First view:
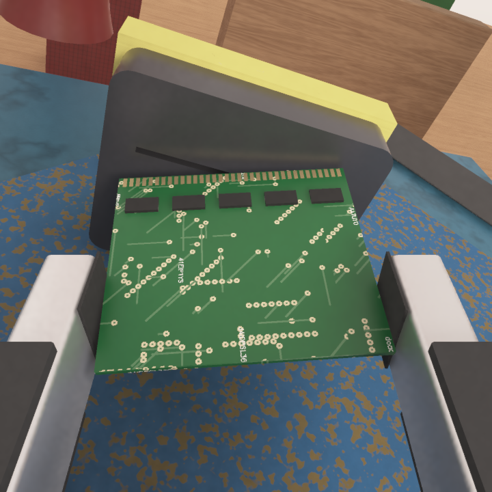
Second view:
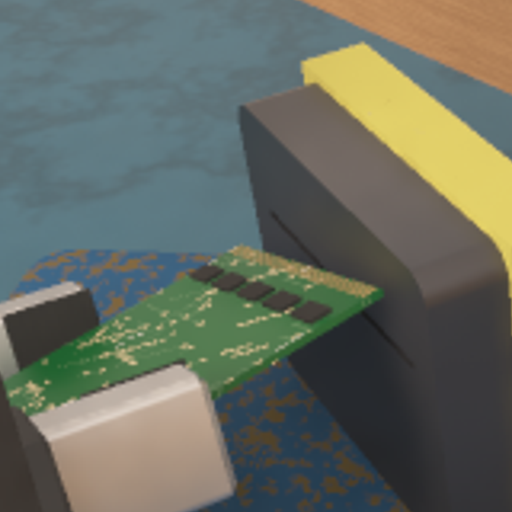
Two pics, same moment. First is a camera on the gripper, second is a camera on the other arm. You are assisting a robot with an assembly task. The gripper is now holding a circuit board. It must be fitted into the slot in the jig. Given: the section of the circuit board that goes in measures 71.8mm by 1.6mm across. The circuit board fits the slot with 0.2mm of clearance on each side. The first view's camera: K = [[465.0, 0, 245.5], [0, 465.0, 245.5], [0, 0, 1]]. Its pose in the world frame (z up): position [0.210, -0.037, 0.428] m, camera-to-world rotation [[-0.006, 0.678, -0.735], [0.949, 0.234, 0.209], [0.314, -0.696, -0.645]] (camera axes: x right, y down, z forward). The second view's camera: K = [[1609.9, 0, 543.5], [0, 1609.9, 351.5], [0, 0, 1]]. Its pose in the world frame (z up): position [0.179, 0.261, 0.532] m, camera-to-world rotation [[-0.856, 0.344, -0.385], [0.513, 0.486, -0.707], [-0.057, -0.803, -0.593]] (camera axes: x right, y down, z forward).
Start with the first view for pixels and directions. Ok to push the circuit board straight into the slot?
Not yet. Swing the circuit board's tail end 5 deg to the left and 10 deg nearer to the camera, pivoting on its leading end. Turn it 18 deg clockwise, as seen from its tail end. Shift the circuit board 3.6 mm to the right and 4.6 mm further from the camera. Then push it straight in.
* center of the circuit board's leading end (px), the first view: [232, 174]
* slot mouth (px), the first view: [243, 179]
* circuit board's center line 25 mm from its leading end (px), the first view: [237, 234]
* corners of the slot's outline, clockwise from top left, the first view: [139, 147], [339, 203], [336, 207], [138, 152]
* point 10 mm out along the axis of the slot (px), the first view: [242, 197]
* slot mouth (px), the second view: [337, 284]
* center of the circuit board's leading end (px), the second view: [307, 267]
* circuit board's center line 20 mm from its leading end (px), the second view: [227, 314]
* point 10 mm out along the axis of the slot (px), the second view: [293, 299]
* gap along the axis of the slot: 4.3 mm
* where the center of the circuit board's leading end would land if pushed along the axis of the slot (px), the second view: [325, 260]
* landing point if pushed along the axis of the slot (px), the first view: [232, 167]
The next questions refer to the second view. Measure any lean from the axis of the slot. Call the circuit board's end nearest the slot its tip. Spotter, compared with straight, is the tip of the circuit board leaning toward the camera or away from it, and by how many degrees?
Away from the camera, 2°
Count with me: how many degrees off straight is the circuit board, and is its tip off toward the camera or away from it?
2 degrees, away from the camera.
